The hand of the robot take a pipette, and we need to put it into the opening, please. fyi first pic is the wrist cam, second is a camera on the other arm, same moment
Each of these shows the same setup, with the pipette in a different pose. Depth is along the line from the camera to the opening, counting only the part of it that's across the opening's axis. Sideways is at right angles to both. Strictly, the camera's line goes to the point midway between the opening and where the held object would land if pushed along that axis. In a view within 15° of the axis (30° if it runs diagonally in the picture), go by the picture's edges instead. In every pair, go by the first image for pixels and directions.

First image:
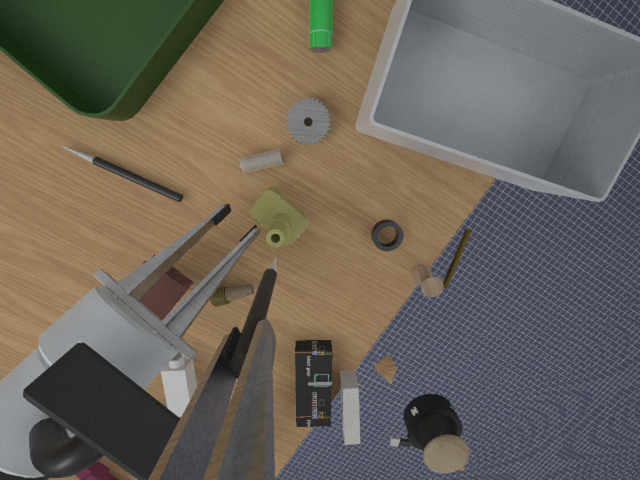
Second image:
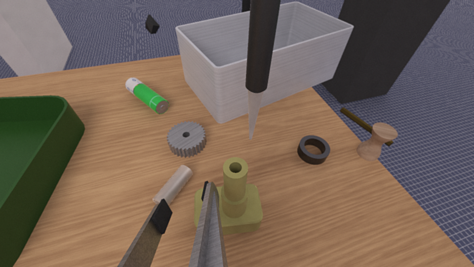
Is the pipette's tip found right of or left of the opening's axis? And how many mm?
4.6 mm right
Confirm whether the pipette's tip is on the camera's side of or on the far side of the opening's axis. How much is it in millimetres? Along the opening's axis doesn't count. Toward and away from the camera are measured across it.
4.7 mm to the far side
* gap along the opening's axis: 27.0 mm

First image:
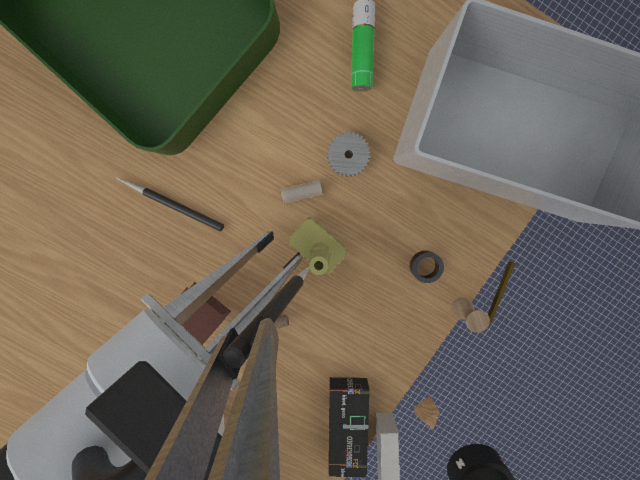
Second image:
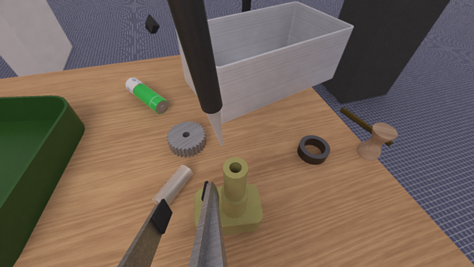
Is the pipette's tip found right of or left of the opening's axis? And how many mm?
6.0 mm left
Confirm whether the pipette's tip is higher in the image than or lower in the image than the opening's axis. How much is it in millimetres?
4.0 mm higher
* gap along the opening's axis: 22.2 mm

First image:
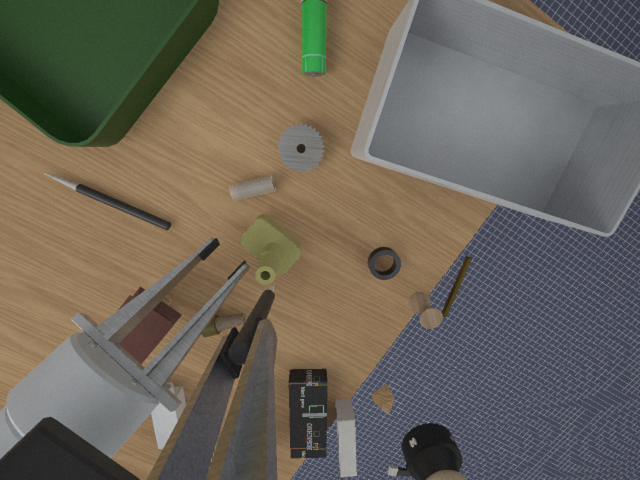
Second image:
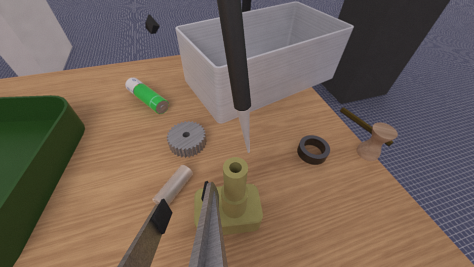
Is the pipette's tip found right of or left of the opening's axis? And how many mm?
7.3 mm right
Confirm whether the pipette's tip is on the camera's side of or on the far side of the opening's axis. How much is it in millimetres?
0.9 mm to the far side
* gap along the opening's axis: 10.4 mm

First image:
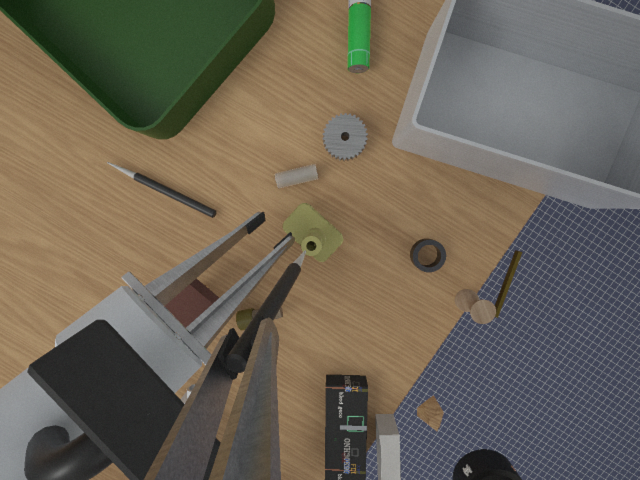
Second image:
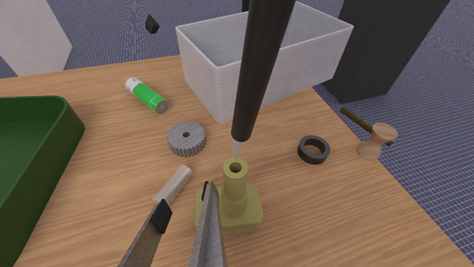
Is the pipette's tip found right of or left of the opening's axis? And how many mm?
3.0 mm left
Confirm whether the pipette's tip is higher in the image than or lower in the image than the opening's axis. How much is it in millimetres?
1.7 mm lower
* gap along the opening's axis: 12.4 mm

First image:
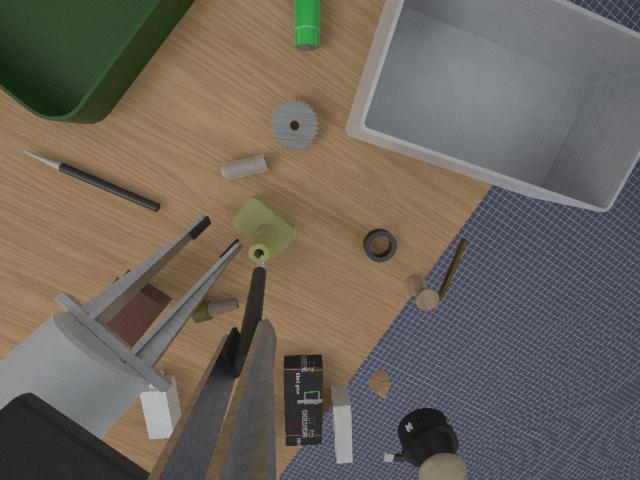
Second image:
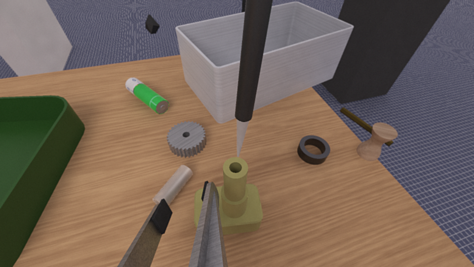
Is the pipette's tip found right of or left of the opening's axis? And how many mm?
2.4 mm right
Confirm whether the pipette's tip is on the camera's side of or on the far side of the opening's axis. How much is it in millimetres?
2.1 mm to the camera's side
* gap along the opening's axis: 6.7 mm
